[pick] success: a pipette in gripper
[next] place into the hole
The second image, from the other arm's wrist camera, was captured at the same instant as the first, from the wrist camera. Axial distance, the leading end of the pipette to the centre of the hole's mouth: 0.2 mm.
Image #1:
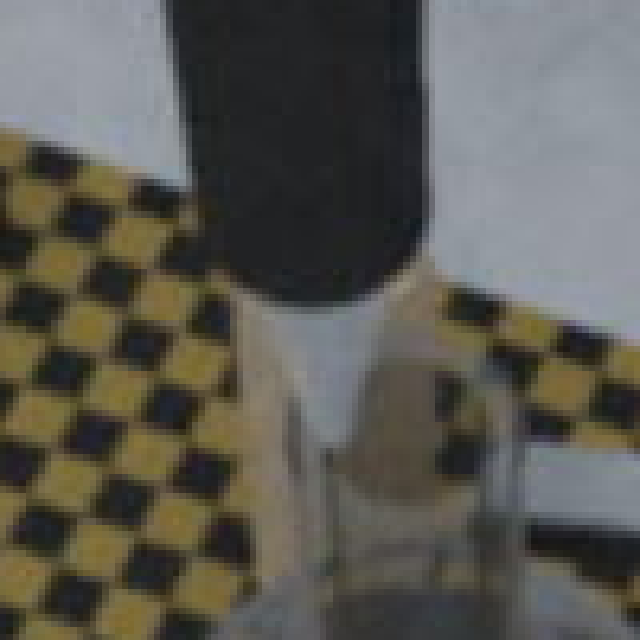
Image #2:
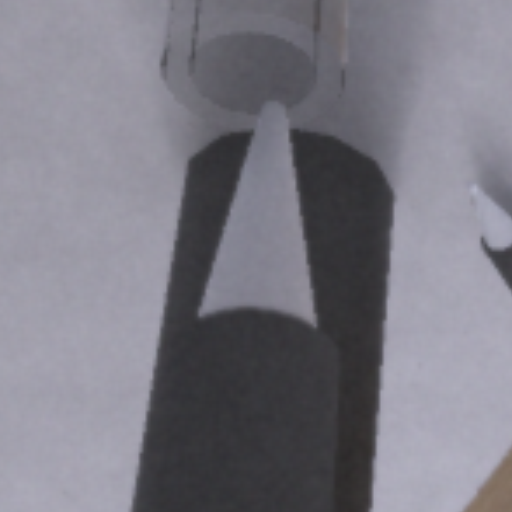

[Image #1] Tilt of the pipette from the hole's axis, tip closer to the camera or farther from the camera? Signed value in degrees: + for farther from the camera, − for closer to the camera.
0
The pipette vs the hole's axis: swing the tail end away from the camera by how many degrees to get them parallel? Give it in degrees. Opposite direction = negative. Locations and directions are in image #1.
0
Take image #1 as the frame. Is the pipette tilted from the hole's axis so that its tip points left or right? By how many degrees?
0°
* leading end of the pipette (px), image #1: [333, 435]
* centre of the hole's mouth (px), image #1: [405, 431]
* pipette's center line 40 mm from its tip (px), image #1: [299, 60]
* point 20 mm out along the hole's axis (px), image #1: [396, 260]
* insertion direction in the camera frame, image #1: [-0.04, 0.40, 0.91]
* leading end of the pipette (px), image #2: [273, 108]
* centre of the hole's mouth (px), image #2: [253, 74]
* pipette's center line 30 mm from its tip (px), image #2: [251, 400]
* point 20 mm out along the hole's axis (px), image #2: [236, 264]
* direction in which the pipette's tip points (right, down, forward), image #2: [0.01, -0.83, 0.55]
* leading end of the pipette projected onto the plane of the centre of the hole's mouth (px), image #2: [273, 107]
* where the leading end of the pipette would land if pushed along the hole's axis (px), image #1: [333, 437]
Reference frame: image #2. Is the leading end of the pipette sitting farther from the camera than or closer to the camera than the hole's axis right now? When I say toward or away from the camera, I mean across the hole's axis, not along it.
farther
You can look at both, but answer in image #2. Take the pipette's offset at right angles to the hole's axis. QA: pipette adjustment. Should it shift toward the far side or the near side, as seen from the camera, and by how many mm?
Near side, 4.3 mm
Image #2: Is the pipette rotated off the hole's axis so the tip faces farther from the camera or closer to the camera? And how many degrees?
0°
